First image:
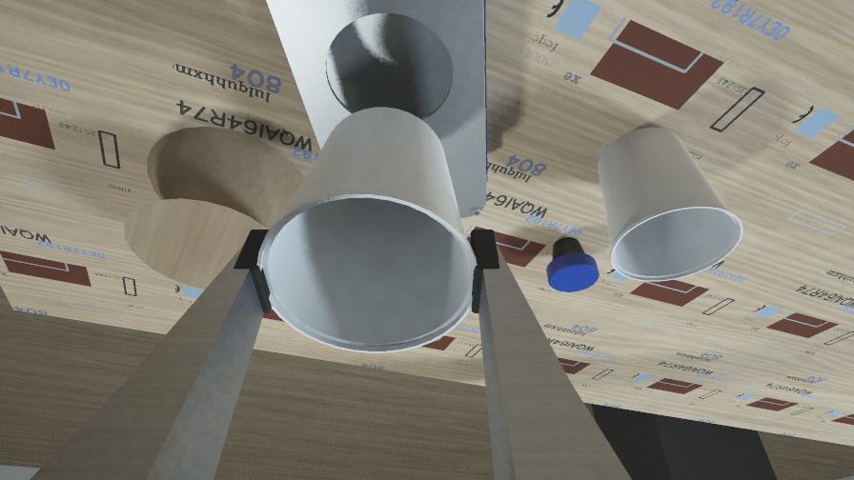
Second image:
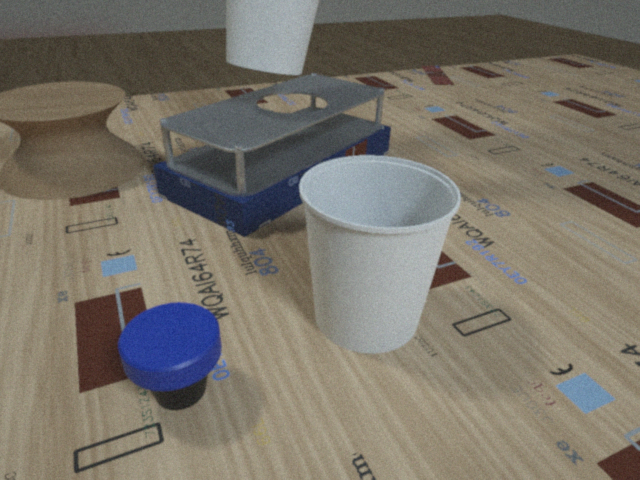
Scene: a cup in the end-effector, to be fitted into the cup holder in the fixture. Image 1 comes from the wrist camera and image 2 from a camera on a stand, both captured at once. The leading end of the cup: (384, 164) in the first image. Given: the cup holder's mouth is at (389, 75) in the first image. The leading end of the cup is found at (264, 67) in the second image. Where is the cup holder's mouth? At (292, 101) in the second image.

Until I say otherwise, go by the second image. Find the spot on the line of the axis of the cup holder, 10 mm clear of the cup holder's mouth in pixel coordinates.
(292, 87)
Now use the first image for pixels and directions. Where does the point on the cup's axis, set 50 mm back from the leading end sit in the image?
(374, 243)
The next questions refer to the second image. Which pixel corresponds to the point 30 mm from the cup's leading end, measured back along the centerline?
(270, 17)
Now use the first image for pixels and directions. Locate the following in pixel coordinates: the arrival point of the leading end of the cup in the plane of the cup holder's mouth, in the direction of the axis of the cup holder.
(388, 122)
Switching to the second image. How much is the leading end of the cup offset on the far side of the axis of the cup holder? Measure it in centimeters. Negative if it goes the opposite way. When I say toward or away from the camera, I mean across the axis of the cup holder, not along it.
-1.40
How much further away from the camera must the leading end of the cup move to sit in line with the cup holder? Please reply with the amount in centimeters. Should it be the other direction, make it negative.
1.40
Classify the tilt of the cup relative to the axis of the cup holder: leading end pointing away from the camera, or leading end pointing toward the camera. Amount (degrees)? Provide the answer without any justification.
Toward, 8.1°
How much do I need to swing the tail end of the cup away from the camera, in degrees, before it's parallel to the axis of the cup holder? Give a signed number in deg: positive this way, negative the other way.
-8.1
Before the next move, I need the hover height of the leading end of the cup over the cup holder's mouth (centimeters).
2.69 cm
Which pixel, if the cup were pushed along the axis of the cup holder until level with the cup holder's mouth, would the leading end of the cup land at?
(265, 107)
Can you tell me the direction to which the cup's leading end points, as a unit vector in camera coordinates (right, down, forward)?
[-0.17, 0.90, 0.40]
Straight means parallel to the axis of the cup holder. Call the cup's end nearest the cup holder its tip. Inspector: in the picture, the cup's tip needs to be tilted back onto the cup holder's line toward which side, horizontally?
Right
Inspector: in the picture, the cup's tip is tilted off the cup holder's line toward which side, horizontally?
Left
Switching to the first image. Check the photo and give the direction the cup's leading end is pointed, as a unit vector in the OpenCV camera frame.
[0.00, -0.64, 0.77]
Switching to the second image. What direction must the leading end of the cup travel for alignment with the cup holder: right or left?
Right
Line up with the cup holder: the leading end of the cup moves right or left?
Right
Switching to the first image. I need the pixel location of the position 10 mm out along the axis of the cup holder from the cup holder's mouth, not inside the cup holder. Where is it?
(388, 90)
